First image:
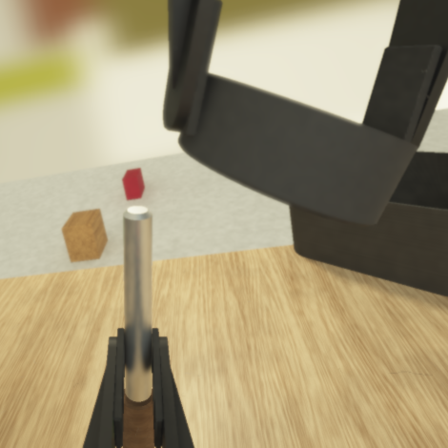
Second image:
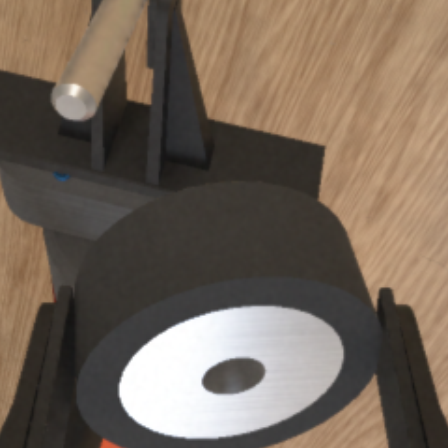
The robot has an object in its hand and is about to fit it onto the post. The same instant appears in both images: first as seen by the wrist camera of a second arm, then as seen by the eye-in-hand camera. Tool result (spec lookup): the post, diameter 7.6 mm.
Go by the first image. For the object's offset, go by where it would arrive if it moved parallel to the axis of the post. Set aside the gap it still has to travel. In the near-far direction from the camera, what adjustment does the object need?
Move it farther from the camera.

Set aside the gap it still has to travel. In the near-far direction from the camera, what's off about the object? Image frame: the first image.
It's too near the camera.

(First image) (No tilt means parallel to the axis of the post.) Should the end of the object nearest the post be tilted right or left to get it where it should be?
right

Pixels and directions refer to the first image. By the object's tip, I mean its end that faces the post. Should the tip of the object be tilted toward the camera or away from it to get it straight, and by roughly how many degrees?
Away from the camera, 4°

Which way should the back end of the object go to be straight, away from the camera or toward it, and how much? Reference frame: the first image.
Toward the camera, 4 degrees.

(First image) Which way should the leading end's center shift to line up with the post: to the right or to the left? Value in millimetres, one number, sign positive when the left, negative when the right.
+30

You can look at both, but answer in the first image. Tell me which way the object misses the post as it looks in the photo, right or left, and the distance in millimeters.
Right, 30 millimeters
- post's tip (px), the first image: [137, 209]
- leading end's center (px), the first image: [269, 178]
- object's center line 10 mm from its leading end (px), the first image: [289, 134]
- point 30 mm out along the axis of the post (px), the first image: [137, 90]
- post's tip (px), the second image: [70, 107]
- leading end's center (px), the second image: [214, 274]
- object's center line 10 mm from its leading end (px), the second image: [226, 336]
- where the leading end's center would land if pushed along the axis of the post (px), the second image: [228, 210]
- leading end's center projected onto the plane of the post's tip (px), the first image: [264, 233]

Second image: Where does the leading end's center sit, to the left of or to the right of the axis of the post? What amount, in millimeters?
30 mm right

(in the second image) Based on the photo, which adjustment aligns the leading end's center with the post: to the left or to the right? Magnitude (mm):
30 mm left
